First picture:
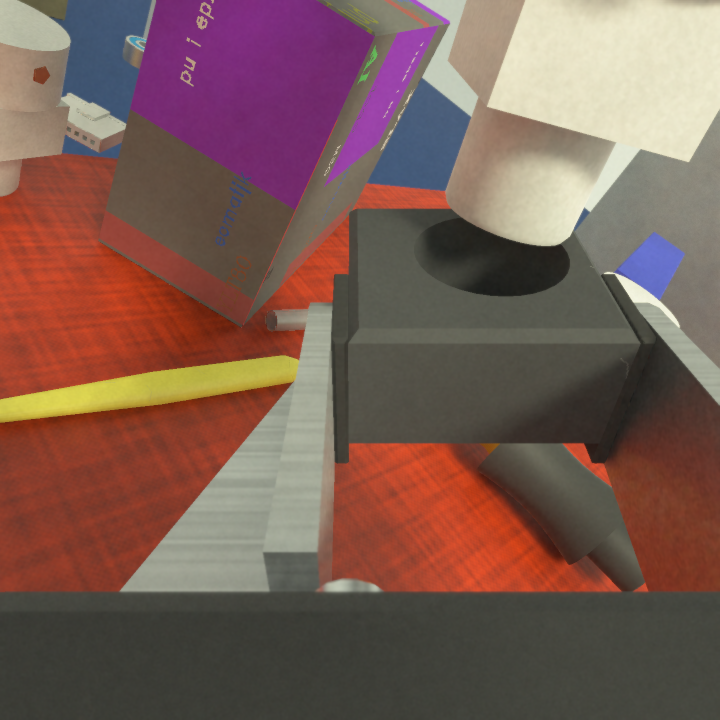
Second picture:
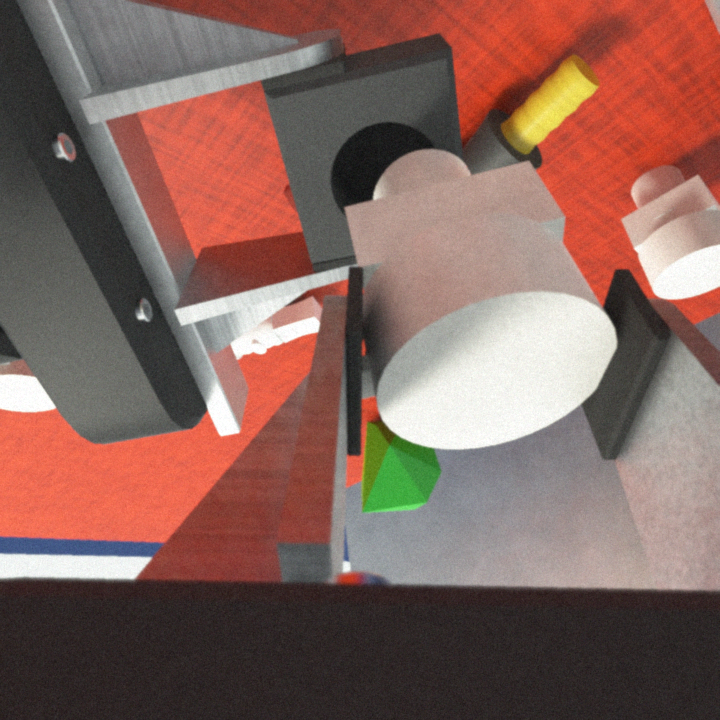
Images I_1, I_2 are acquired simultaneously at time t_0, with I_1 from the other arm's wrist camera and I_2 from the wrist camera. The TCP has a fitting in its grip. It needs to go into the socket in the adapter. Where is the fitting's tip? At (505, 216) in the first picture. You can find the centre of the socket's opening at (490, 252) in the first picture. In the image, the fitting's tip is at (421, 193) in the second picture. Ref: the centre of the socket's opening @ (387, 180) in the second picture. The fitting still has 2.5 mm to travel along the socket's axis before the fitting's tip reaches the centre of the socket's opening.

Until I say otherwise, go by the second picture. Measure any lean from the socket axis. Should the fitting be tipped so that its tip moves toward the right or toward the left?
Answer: Its tip should move toward the right.
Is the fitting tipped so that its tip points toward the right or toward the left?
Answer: Its tip points toward the left.
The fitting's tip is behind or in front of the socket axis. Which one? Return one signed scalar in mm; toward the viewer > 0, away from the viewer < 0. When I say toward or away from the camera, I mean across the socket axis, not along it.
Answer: -3
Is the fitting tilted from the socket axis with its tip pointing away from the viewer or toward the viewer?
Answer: toward
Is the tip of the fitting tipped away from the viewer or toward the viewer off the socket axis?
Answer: toward
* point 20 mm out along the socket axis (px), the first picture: (516, 105)
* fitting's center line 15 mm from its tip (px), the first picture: (549, 111)
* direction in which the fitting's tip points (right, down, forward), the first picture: [-0.24, 0.79, 0.56]
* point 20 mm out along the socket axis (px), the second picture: (392, 222)
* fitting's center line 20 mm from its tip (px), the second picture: (447, 260)
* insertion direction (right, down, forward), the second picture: [0.00, -0.58, 0.81]
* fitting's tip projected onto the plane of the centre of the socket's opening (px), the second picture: (420, 188)
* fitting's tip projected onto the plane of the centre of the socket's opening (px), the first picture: (502, 231)
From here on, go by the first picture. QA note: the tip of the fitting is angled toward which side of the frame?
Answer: Left
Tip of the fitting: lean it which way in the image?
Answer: Right
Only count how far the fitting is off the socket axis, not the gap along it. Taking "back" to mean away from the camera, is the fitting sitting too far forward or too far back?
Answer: too far back
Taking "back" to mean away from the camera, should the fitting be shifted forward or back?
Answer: forward
